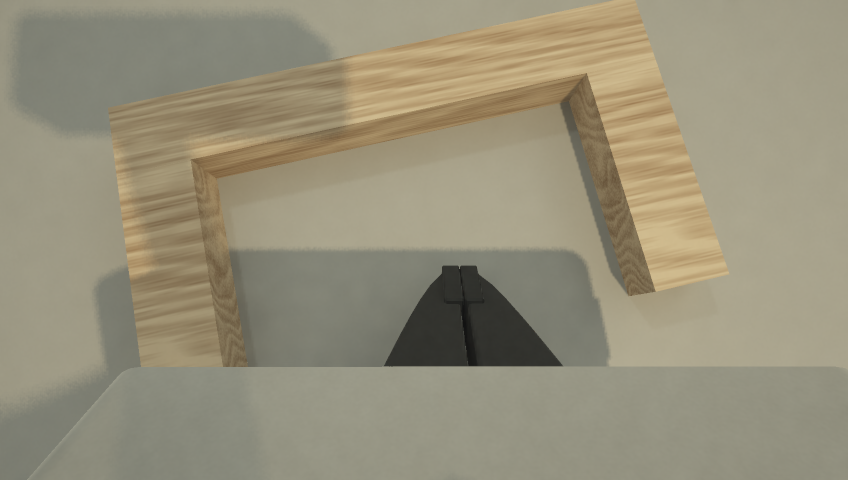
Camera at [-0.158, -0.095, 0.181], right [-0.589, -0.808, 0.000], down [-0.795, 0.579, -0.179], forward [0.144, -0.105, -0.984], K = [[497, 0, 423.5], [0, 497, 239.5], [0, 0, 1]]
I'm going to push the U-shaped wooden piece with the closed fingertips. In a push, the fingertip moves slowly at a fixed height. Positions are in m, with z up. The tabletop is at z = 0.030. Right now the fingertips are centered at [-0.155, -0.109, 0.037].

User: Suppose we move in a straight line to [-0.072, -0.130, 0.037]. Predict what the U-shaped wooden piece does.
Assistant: It slides along with almost no turn.
